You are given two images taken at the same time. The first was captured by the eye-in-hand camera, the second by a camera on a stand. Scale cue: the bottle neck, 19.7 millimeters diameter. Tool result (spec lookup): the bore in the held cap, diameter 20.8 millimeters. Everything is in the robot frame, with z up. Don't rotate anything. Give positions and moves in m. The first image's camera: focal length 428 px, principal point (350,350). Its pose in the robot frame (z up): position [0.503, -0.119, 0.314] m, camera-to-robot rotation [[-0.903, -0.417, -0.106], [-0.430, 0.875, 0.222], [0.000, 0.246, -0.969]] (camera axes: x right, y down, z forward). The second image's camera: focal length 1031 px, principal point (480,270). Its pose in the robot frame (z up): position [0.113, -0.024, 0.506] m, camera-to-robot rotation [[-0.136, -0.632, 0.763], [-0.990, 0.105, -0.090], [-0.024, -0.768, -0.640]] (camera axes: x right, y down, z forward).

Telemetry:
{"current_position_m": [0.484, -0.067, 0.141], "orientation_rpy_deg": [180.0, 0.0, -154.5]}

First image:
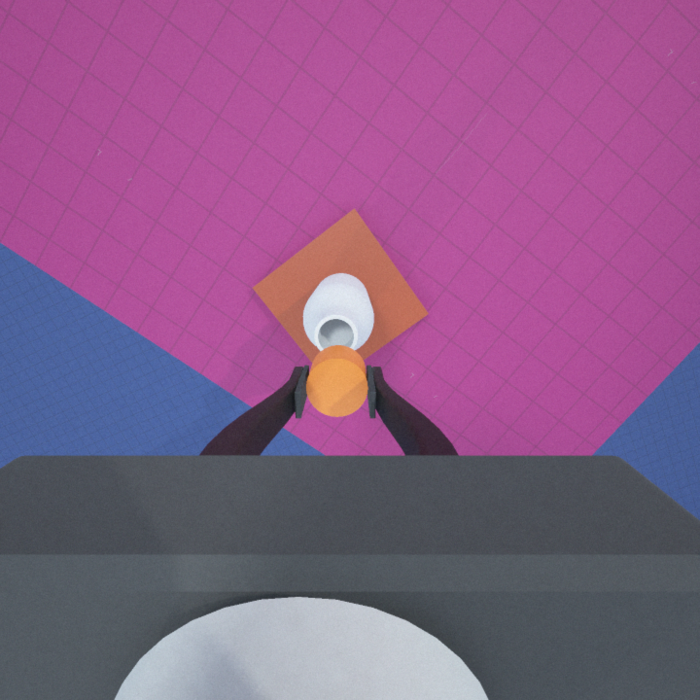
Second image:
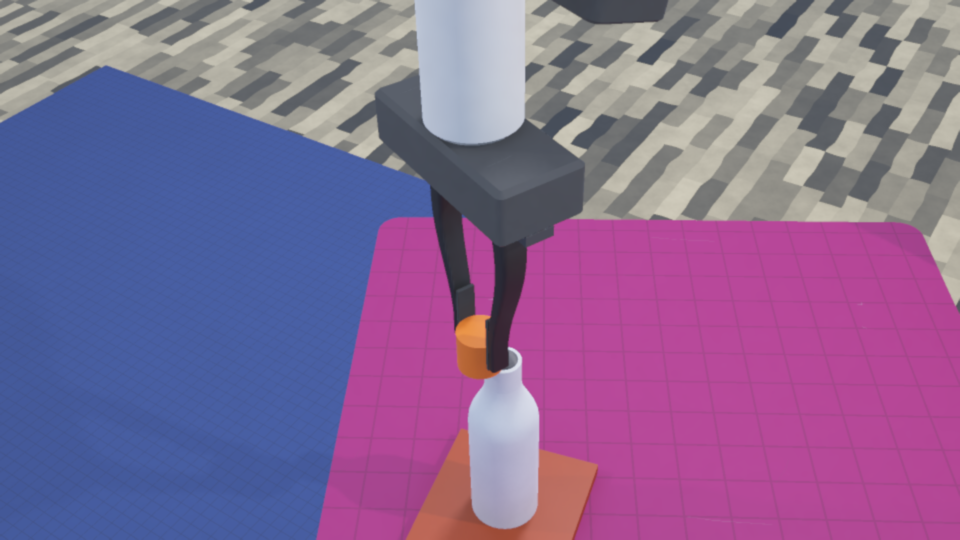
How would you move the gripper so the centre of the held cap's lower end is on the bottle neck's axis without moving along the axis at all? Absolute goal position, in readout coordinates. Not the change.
[0.491, -0.079, 0.141]

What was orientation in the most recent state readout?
[180.0, 0.0, -154.5]
